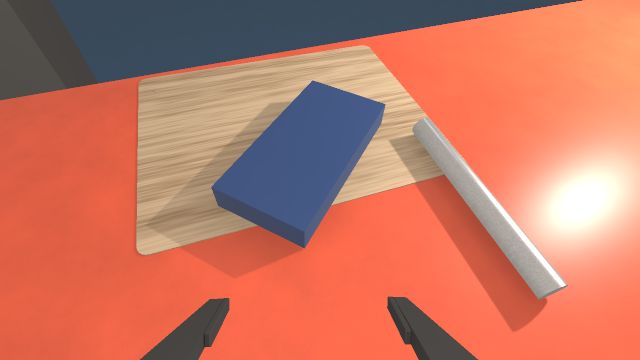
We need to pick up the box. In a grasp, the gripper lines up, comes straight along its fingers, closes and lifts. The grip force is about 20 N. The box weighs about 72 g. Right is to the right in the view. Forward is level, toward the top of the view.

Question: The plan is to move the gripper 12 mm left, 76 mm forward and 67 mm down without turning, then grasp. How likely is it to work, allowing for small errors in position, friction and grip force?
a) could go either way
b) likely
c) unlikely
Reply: c

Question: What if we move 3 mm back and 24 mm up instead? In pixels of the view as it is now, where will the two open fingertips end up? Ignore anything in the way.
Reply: [214, 287] and [401, 285]

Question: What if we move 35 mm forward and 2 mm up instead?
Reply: [242, 226] and [377, 226]

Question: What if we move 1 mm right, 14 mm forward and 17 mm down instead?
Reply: [244, 285] and [379, 284]

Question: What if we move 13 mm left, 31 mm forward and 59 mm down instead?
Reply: [235, 284] and [341, 283]
